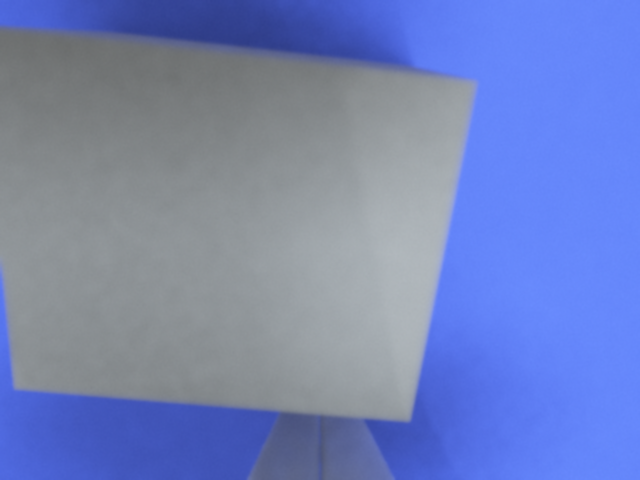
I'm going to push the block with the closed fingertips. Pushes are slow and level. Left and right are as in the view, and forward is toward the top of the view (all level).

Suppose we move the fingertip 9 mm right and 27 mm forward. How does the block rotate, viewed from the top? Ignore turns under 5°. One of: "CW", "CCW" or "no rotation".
CCW

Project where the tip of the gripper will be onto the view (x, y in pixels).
[373, 272]

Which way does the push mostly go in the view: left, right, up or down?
up

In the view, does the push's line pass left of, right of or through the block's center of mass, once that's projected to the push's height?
Right of it

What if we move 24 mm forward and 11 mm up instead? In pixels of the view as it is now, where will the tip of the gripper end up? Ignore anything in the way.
[320, 322]
